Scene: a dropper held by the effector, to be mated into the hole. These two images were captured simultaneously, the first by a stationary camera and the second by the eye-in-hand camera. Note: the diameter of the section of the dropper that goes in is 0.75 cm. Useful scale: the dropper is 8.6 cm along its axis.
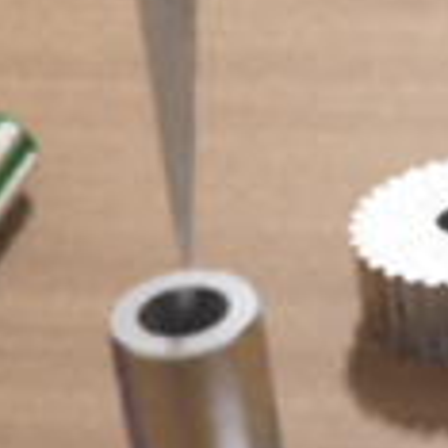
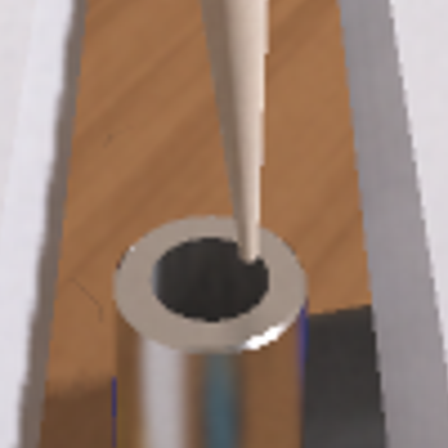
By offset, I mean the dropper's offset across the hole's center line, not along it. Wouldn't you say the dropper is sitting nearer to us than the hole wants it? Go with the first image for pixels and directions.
No
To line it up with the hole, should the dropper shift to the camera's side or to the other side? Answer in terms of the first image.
the camera's side
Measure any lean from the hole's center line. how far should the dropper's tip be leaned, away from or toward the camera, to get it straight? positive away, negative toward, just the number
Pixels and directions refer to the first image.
-2°
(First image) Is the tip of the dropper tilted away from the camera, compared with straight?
Yes
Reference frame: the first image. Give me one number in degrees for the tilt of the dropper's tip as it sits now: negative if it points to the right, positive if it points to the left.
+4°
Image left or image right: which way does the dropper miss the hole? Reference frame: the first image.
Image right
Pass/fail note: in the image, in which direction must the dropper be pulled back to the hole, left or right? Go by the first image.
Left
